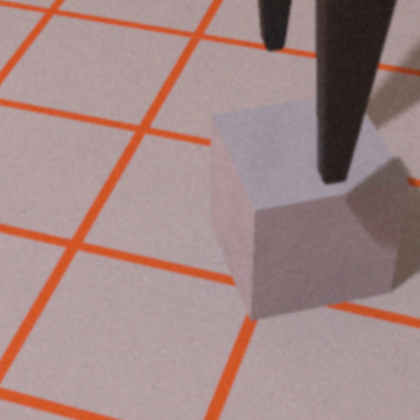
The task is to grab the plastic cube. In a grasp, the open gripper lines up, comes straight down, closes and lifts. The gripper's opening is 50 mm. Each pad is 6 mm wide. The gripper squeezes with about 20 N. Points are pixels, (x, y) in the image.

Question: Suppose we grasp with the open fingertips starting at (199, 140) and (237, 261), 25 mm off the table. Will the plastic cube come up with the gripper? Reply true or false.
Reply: false
